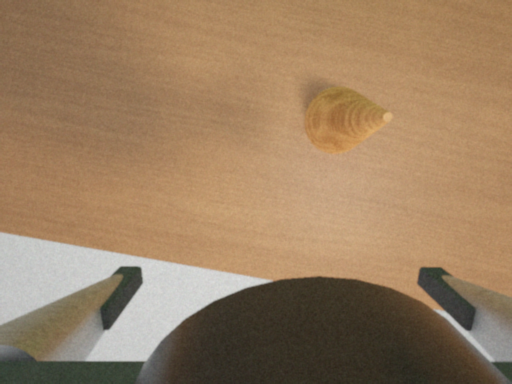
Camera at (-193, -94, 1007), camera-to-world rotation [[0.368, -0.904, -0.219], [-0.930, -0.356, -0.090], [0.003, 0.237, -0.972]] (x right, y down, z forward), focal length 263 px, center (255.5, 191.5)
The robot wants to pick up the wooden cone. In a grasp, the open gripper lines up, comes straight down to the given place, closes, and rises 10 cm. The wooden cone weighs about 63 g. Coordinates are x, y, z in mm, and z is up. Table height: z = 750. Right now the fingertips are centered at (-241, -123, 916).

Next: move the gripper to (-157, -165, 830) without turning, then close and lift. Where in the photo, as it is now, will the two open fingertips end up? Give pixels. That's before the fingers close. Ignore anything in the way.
(295, 116) and (458, 117)

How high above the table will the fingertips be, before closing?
80 mm

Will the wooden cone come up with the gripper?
Yes
